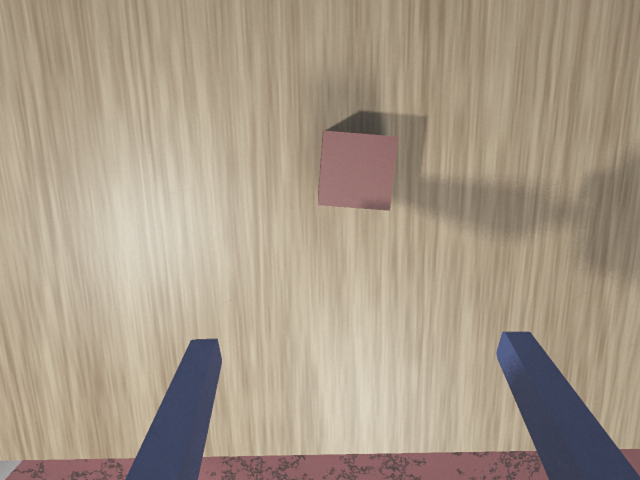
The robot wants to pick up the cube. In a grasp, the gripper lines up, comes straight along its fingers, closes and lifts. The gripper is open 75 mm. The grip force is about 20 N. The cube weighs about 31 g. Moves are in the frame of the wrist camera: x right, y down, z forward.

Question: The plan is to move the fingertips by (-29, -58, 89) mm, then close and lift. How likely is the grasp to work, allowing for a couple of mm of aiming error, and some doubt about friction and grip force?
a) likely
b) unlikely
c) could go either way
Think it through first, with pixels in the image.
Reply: Open fingertips: (202, 179) and (359, 175)
Their height above the table: 18 mm
Way in: a finger hits the cube at (374, 198).
Answer: b

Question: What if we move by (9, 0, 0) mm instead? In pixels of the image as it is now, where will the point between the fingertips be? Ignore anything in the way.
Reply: (394, 345)
